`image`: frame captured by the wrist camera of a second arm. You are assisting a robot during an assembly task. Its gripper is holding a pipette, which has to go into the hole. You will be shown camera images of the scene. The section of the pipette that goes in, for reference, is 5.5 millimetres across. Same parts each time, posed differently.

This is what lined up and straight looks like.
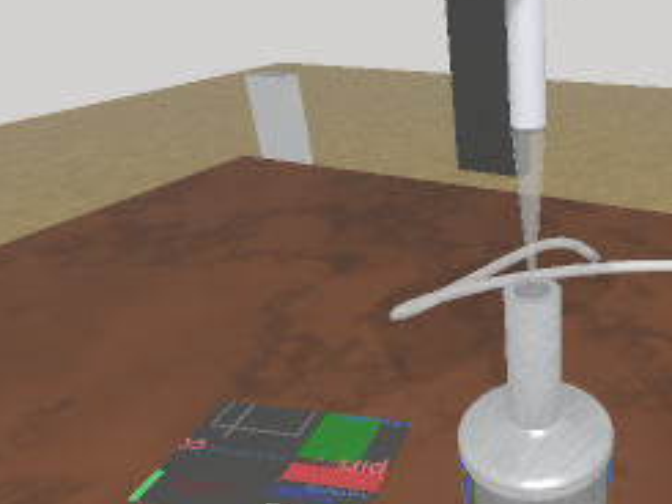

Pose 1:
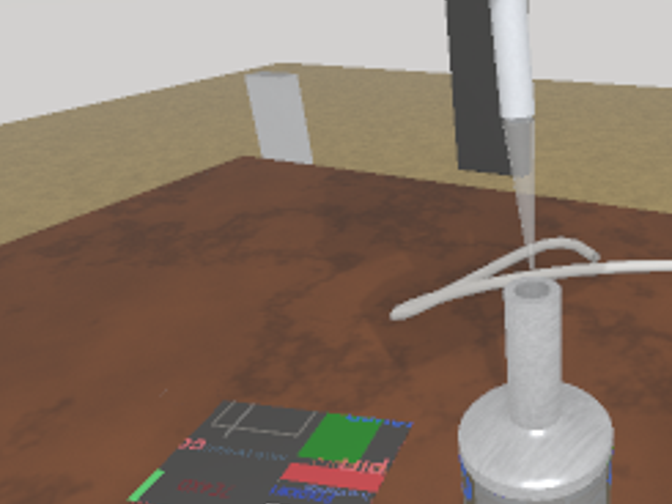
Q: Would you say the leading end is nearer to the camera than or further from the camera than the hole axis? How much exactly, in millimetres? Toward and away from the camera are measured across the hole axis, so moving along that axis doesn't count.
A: 3.8 mm further
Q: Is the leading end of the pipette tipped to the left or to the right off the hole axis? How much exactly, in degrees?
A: 3° right
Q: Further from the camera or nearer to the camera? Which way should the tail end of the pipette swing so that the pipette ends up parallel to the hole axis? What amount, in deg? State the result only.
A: 3° nearer
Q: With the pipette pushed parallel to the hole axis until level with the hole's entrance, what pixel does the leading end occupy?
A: (532, 279)

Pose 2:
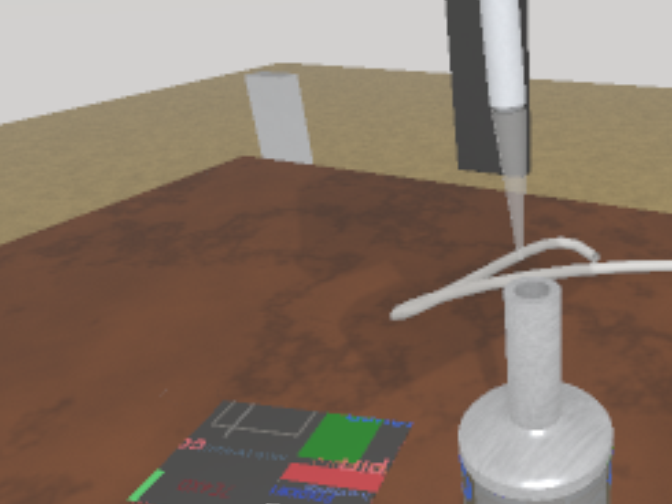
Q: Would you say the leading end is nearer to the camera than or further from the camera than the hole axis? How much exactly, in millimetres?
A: 1.3 mm further
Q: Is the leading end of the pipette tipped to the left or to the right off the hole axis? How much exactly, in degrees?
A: 3° right
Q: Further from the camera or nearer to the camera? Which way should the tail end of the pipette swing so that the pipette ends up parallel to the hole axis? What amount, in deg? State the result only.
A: 1° further
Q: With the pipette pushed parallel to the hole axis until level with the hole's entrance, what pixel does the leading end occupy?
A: (522, 286)

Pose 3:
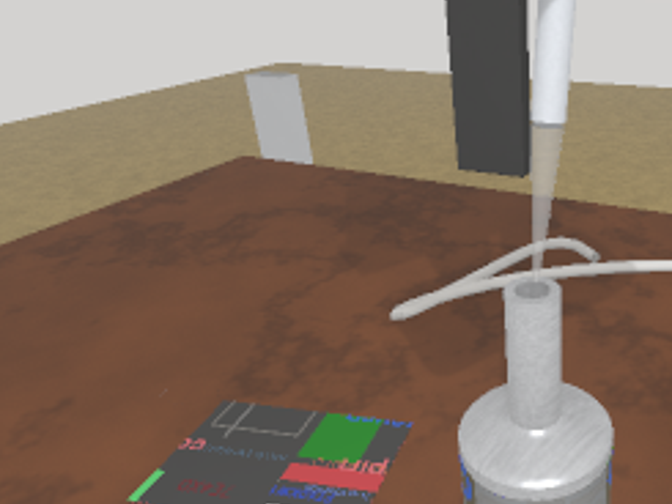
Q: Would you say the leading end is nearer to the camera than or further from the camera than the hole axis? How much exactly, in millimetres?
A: 2.3 mm nearer
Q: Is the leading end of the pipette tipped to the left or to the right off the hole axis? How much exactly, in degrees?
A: 5° left
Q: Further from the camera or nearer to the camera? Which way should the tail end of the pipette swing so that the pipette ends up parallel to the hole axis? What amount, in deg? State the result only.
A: 5° nearer
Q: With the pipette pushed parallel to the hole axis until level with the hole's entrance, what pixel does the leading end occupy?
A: (535, 295)

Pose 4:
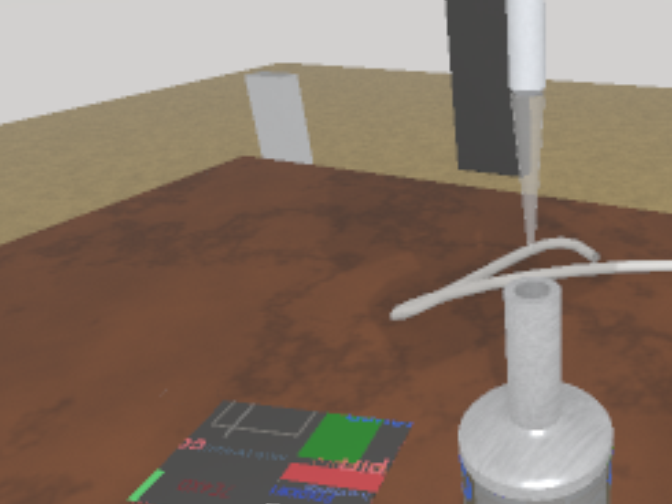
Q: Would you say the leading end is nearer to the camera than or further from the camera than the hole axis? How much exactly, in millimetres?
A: 0.1 mm further
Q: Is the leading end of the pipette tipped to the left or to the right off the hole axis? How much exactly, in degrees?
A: 0°
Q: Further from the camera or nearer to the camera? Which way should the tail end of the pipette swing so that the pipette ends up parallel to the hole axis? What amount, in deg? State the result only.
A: 0°
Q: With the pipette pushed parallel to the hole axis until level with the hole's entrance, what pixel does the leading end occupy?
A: (531, 289)

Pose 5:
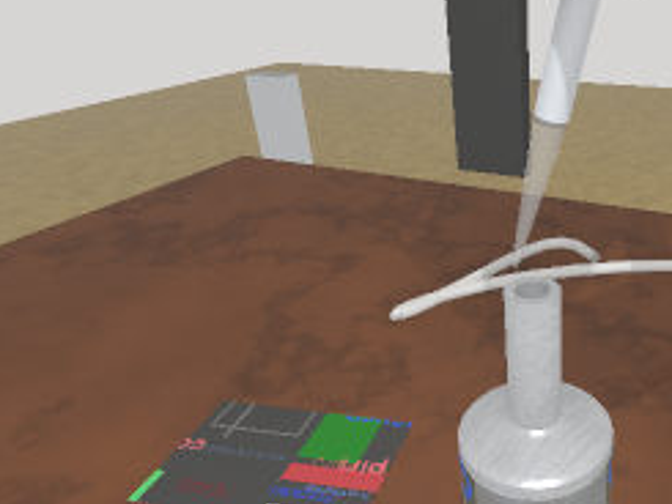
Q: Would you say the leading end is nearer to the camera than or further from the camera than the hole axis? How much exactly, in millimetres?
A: 1.2 mm further
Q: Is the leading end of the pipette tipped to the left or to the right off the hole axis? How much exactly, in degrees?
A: 14° left
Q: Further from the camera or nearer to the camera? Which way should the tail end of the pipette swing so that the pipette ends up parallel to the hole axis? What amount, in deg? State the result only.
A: 4° further
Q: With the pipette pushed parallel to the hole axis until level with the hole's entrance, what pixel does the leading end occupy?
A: (515, 287)

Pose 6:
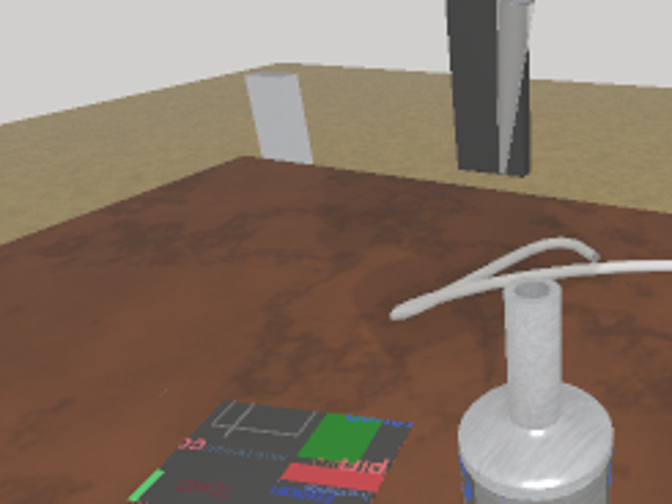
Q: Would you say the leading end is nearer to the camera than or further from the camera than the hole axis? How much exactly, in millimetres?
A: 0.5 mm nearer
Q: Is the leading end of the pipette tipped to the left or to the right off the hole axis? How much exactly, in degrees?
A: 6° left
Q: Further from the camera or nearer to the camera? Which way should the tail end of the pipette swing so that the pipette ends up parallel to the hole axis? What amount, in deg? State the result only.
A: 8° further
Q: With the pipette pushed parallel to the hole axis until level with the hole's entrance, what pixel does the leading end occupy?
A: (507, 291)

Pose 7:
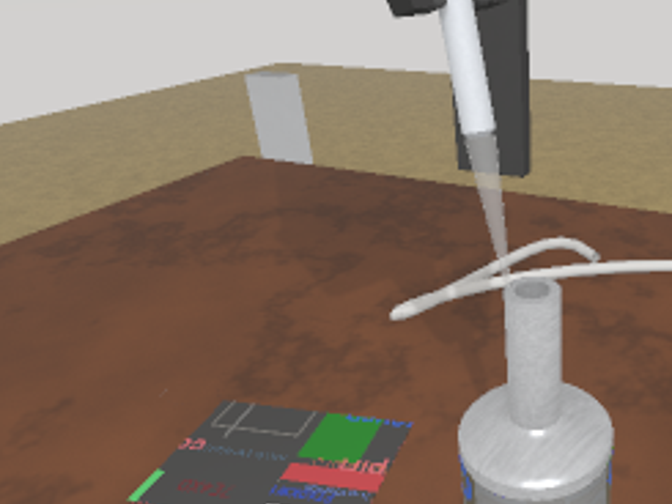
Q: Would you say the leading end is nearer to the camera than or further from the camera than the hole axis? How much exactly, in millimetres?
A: 0.6 mm further
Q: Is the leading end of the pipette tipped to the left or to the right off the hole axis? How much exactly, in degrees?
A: 8° right
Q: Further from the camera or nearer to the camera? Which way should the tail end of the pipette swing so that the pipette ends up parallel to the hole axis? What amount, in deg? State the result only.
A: 11° nearer
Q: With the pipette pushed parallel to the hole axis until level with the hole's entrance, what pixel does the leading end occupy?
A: (508, 288)
